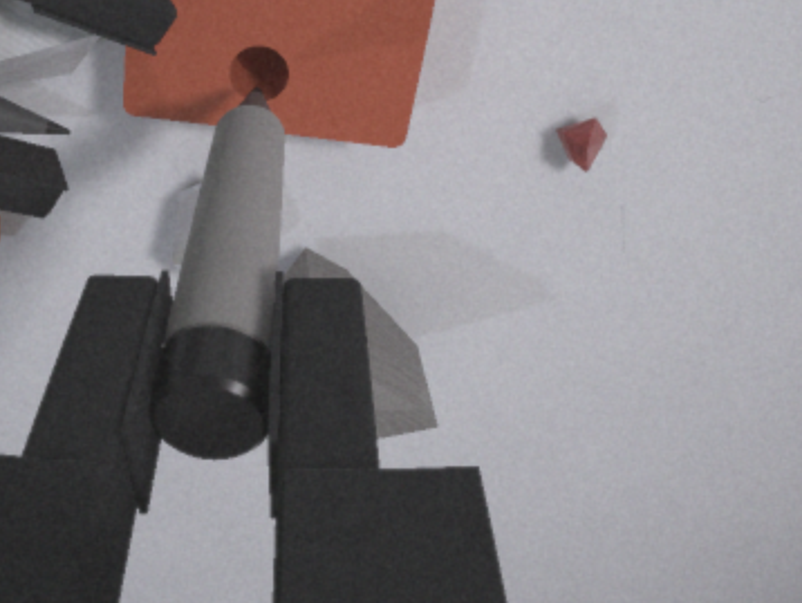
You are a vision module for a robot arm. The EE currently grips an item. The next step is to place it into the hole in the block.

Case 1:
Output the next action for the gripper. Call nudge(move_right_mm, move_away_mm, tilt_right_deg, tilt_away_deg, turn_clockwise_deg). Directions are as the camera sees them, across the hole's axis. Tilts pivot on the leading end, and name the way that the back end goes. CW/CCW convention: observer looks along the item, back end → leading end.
nudge(-0.1, 0.0, 0, 0, 0)
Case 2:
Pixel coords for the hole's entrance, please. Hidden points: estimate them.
(259, 74)
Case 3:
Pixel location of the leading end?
(257, 89)
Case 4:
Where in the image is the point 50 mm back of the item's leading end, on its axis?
(244, 174)
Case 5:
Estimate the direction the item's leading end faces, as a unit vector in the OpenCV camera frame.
[0.02, -0.48, 0.88]
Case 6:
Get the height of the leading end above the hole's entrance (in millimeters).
12 mm
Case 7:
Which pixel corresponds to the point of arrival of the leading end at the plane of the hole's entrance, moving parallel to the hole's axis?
(259, 74)
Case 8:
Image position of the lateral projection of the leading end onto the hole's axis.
(256, 89)
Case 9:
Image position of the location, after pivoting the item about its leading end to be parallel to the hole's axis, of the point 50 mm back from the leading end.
(244, 175)
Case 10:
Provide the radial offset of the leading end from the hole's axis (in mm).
0 mm
